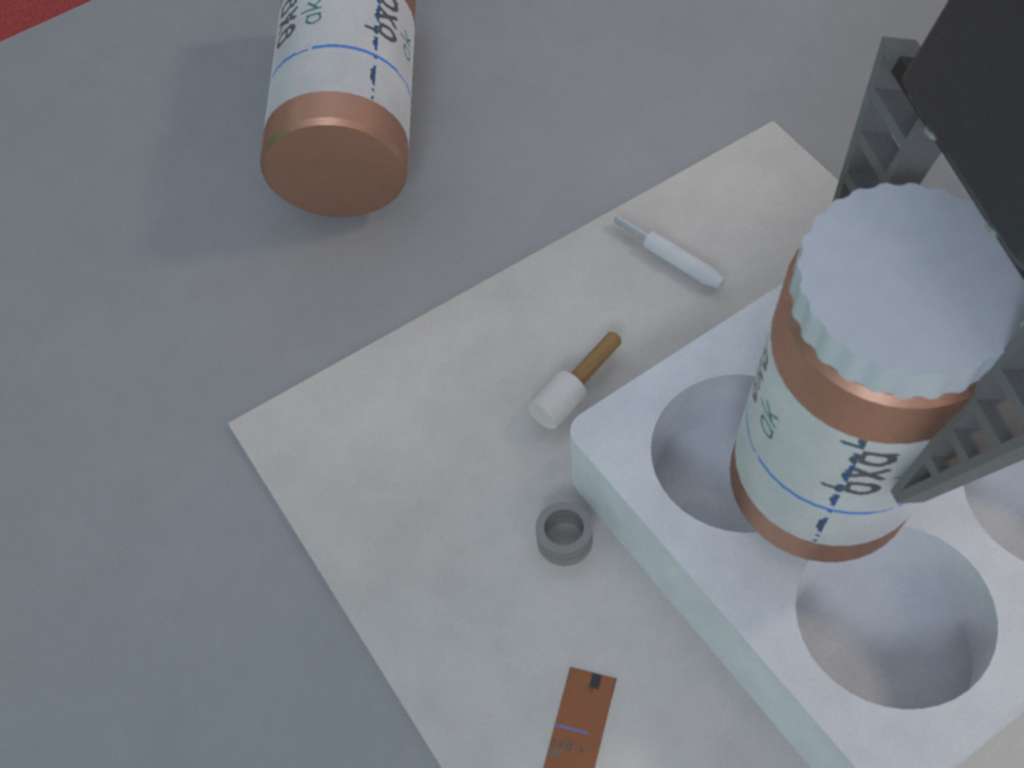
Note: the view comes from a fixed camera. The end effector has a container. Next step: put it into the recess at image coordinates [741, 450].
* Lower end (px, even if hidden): (819, 478)
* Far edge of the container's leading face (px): (835, 407)
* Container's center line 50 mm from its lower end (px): (851, 410)
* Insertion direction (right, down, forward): [0.06, 0.54, 0.84]
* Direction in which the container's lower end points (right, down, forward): [0.02, 0.48, 0.88]
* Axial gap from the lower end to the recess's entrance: 6.1 mm
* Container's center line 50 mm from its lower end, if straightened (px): (842, 400)
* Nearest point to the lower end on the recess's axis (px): (743, 441)
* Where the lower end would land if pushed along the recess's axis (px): (817, 487)
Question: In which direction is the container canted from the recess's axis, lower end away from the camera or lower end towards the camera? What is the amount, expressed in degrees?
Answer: Away, 3°
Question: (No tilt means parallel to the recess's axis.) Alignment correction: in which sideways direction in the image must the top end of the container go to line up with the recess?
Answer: Left
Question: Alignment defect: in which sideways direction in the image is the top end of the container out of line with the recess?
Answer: Right
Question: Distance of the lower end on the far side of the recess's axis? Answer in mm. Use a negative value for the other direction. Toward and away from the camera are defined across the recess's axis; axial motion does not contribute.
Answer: -7.4
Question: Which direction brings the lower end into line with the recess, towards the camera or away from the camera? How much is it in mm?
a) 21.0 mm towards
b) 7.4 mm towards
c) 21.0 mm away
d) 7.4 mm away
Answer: d
